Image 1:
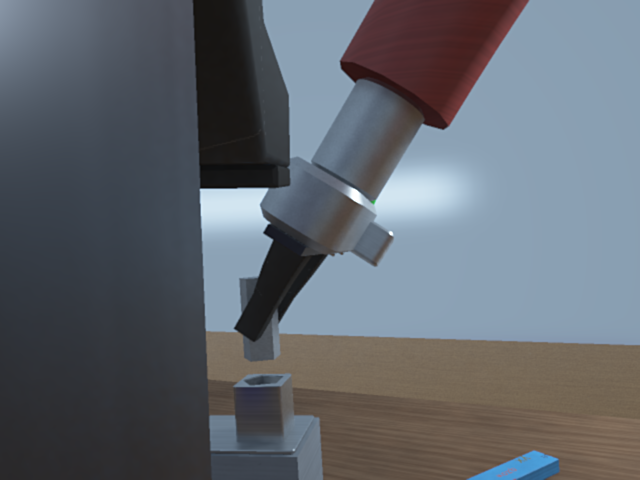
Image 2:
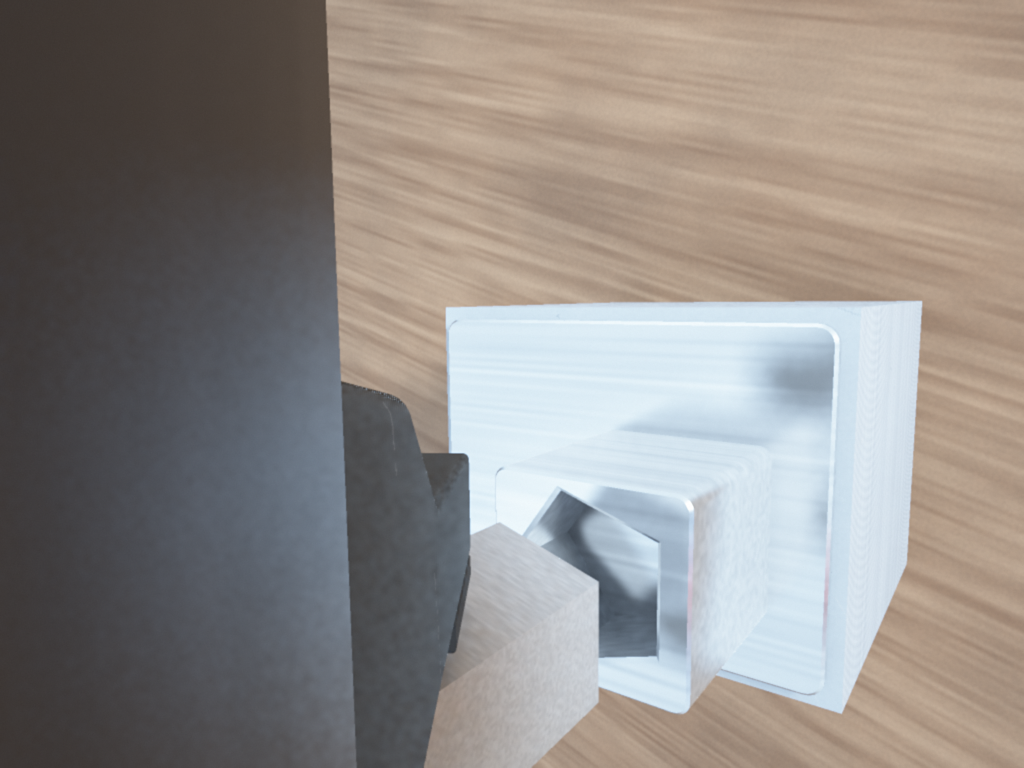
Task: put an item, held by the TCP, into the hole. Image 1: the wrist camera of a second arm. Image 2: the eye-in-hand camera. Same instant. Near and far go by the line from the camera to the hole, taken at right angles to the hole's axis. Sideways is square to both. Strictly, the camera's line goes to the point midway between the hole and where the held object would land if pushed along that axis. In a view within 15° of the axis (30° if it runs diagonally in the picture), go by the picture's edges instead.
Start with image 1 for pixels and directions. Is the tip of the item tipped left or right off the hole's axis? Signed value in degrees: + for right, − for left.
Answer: 0

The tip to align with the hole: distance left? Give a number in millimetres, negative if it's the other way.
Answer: 0
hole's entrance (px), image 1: [263, 379]
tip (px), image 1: [262, 357]
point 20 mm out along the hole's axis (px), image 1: [261, 346]
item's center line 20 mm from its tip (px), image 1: [260, 324]
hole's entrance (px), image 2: [583, 583]
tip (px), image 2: [526, 620]
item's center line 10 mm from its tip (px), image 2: [471, 656]
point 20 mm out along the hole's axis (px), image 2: [490, 645]
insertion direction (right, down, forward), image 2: [0.58, -0.11, 0.80]
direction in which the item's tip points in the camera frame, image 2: [0.59, -0.11, 0.80]
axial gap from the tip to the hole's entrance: 13 mm
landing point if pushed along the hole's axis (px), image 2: [584, 581]
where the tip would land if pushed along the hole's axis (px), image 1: [263, 379]
